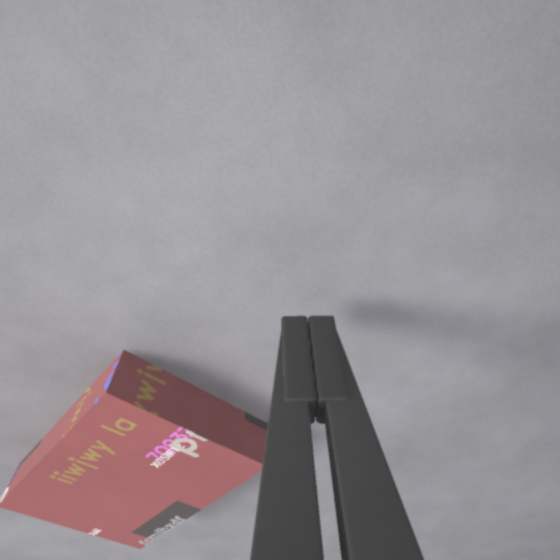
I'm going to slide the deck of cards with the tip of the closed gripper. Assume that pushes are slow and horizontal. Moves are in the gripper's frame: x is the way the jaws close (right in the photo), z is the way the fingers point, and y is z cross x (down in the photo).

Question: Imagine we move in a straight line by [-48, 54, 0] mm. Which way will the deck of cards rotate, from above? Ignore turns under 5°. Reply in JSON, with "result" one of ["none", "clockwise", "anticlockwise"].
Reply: {"result": "none"}

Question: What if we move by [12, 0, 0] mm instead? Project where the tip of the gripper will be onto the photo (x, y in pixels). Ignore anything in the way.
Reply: [348, 325]
